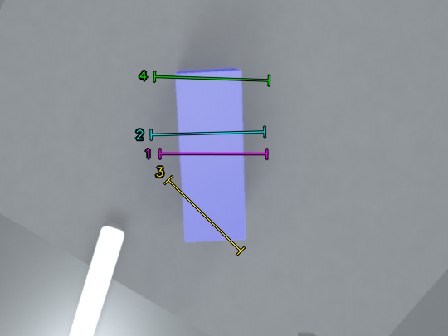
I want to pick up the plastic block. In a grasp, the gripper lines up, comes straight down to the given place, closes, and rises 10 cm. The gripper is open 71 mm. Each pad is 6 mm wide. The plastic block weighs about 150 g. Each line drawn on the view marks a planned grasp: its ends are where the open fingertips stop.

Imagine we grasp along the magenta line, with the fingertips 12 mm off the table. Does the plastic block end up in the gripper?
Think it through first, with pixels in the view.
Open fingertips: (160, 153) and (266, 154)
Way in: clear.
The fingers overlap it by 30 mm from their tips.
Width at the pads: 37 mm
Once gripped, the pads press on it head-on.
Weight: about 150 g
Center of mass: (210, 152), 3 mm horizontally from the middle of where it's gripped
The pads can hold that.
Answer: Yes.
